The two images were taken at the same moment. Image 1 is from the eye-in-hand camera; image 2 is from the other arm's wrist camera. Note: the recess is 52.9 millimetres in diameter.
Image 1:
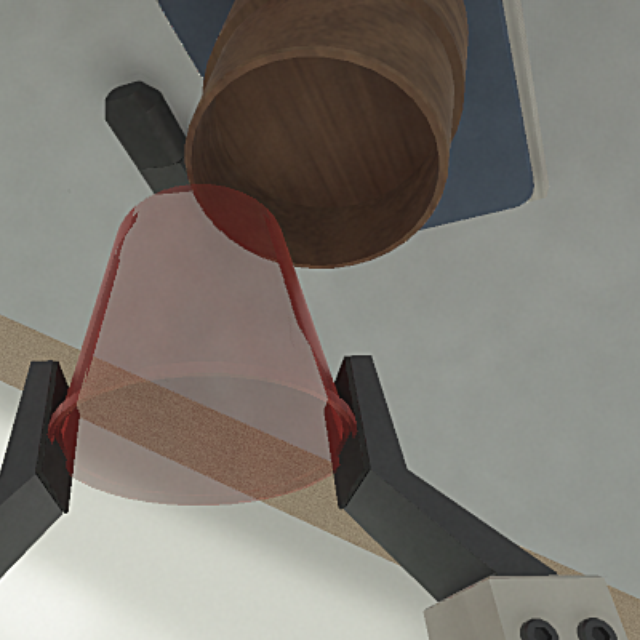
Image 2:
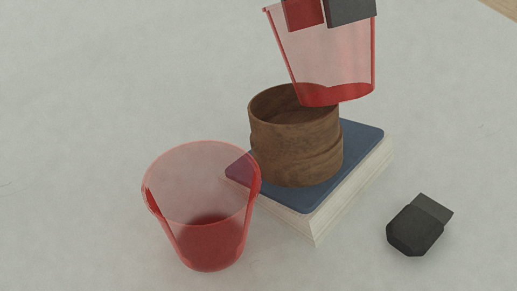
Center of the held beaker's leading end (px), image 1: [199, 254]
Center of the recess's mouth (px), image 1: [307, 180]
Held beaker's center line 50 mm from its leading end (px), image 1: [202, 435]
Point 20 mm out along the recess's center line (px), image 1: [290, 246]
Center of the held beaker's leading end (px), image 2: [336, 94]
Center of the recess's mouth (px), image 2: [292, 101]
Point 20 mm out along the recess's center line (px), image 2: [289, 71]
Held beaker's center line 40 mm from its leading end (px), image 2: [322, 21]
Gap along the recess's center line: 9.6 mm
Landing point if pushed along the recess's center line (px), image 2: [336, 109]
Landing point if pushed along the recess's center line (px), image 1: [209, 227]

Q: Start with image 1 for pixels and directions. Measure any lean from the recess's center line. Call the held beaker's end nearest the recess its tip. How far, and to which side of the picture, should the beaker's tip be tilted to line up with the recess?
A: 16° to the right

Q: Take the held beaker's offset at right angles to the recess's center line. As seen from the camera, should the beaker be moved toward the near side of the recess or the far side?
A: near

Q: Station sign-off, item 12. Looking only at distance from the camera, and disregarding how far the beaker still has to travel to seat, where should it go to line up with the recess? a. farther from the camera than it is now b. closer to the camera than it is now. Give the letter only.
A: b

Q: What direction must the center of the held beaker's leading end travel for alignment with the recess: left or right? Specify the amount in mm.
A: Right, 18.7 mm

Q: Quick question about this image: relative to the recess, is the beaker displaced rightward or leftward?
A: It's displaced leftward.
